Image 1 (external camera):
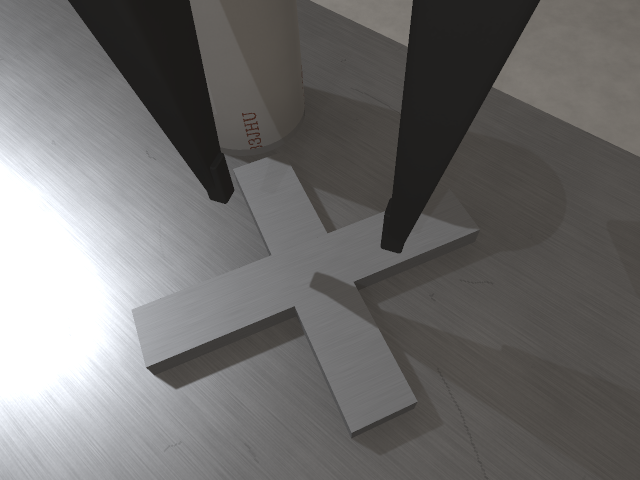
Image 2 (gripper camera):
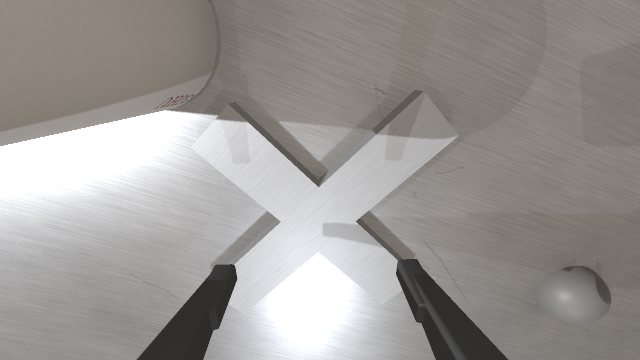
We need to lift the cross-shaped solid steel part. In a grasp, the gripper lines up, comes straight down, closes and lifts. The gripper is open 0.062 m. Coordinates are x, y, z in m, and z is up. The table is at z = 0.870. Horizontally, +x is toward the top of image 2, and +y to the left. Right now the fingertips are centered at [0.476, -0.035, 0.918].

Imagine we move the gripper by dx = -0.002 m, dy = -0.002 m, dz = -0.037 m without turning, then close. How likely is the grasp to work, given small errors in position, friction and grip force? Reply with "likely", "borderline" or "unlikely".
borderline

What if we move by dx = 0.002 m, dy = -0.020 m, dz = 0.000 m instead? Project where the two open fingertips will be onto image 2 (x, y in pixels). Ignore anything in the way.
[287, 267] and [446, 262]

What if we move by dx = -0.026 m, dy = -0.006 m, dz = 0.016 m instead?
[250, 358] and [418, 352]

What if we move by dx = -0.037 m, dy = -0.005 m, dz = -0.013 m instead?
[262, 312] and [389, 308]

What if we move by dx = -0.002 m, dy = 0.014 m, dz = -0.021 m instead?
[219, 244] and [352, 240]

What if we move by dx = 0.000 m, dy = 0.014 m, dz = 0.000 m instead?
[201, 272] and [361, 267]
